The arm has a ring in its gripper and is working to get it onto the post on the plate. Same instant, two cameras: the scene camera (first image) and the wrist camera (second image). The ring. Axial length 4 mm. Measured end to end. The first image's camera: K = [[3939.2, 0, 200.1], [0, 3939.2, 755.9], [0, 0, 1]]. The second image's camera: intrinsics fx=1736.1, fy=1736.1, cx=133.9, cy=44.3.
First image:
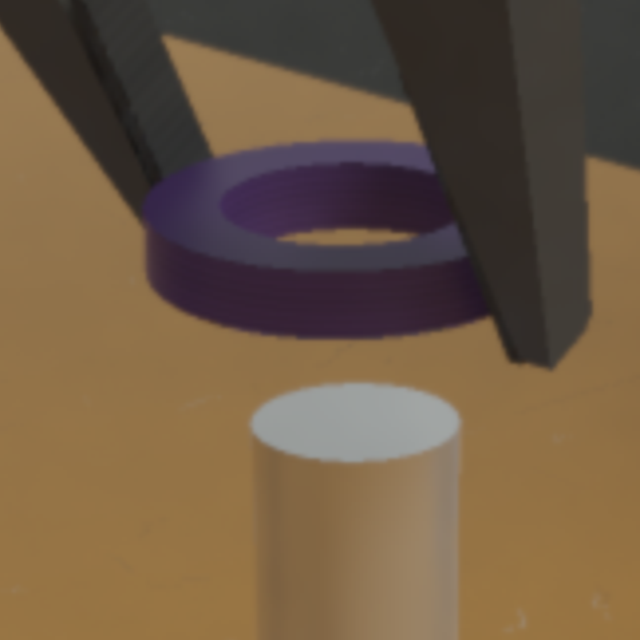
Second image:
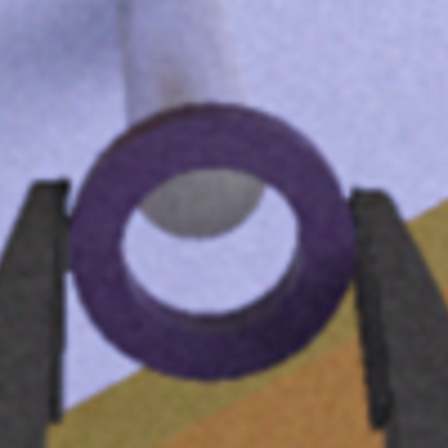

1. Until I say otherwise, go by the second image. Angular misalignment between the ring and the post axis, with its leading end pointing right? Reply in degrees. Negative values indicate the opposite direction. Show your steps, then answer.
Leading end at (209, 232)
10 mm back along its center line: (217, 284)
If it were straight, that would be at (218, 284)
The difference has a component of 0.1 px left
At about 12.94 px/mm, that's 0.1 / 12.94 = 0.0 mm
Its back end leans asin(0.0 / 10) = 0° that way
Answer: 0
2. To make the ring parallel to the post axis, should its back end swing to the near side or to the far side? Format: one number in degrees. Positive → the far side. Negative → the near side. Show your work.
If it were straight, the ring would be seen about 24° from end-on
It's seen about 24° from end-on
Its back end leans 24 - 24 = 0°
Answer: 0
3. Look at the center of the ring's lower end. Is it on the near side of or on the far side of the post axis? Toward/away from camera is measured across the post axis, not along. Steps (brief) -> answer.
The second image: leading end at (209, 232), post at (198, 176)
The first image: leading end at (346, 271), post at (355, 421)
Let g be the gap along the axis, d the offset away from the second image's camera, and s the offset to the right in the second image
s ≈ 0.1 mm
In the second image it looks 4.7 mm out along the axis: 0.38 g + 0.93 d = 4.7
In the first image it looks 8.6 mm out along the axis: 0.93 g - 0.33 d - 0.18 s = 8.6
Solving: g = 9.7 mm, d = 1.1 mm
Answer: Far side
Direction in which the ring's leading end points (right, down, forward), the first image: [0.03, 0.89, 0.45]
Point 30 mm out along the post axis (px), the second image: (224, 332)
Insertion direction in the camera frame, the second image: [-0.03, -0.30, 0.95]
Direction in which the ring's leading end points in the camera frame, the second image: [-0.03, -0.30, 0.95]
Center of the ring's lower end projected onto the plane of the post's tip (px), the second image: (201, 188)
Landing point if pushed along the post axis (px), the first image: (347, 428)
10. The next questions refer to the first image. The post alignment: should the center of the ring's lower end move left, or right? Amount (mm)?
Right, 0.4 mm
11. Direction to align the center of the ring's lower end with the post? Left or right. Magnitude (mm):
Right, 0.4 mm
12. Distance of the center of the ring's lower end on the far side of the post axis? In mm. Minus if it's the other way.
-1.1
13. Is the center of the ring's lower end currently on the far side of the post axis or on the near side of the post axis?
Near side
